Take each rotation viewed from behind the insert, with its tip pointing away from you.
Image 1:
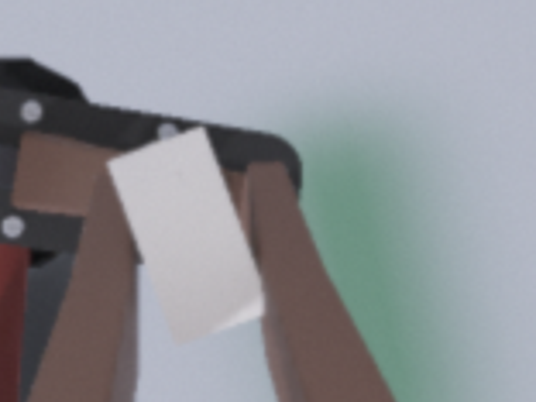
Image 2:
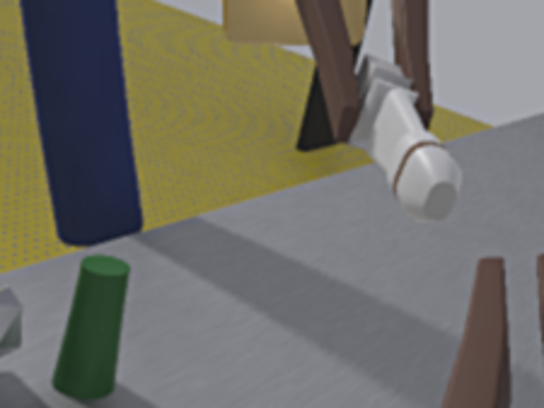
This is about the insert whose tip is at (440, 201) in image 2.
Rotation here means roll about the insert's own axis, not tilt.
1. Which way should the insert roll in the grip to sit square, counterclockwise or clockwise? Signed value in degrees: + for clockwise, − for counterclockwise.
17
